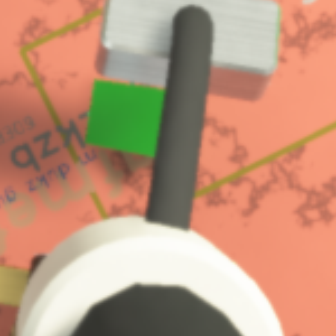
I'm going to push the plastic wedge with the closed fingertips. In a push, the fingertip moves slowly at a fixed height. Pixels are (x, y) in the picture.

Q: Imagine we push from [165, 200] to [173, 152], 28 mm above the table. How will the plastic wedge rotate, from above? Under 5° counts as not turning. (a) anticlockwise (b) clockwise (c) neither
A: a
